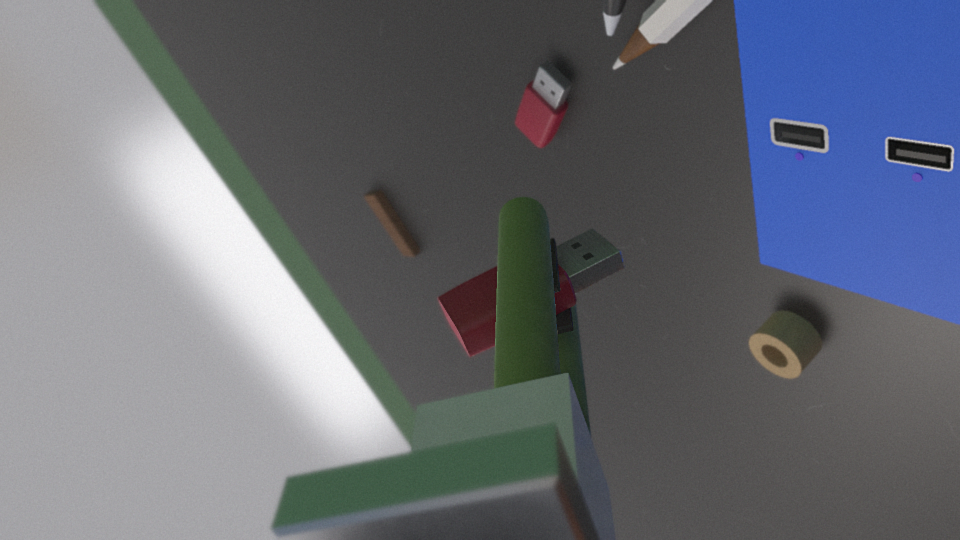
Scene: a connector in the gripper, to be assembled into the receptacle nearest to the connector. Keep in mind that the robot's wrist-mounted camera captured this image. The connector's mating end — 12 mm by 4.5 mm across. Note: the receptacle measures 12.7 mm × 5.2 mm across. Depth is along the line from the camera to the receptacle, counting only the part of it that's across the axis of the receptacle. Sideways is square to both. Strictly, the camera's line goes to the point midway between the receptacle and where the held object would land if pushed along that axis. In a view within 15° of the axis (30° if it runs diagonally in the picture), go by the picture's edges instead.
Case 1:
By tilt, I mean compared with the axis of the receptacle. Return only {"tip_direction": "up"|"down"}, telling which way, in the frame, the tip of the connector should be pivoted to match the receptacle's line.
{"tip_direction": "up"}

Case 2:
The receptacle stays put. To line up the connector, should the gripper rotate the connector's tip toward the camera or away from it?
Rotate the tip 16° away from the camera.

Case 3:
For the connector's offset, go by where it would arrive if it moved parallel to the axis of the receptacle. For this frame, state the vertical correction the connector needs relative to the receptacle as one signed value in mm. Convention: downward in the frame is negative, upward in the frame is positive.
-5.2 mm

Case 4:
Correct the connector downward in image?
Yes

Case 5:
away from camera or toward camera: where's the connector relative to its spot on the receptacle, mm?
away from camera, 4.6 mm
